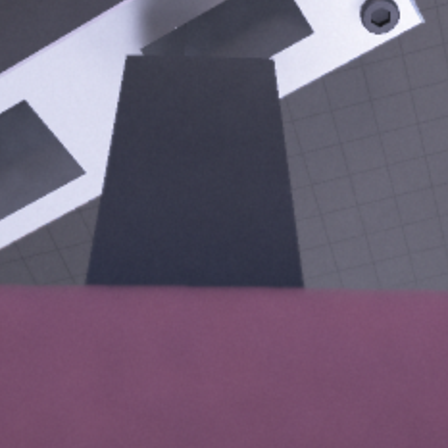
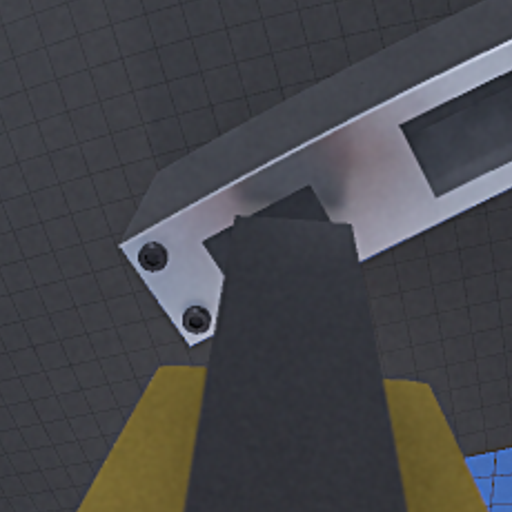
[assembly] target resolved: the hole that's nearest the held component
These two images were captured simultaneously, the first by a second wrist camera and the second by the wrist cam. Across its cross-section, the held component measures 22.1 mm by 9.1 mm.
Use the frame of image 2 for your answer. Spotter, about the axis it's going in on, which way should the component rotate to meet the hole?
Counterclockwise

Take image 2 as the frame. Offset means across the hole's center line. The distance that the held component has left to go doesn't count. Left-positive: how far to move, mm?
4.3 mm

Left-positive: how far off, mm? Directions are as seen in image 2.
-4.3 mm

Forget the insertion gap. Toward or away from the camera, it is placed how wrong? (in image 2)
Too much toward the camera

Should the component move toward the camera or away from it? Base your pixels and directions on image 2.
away
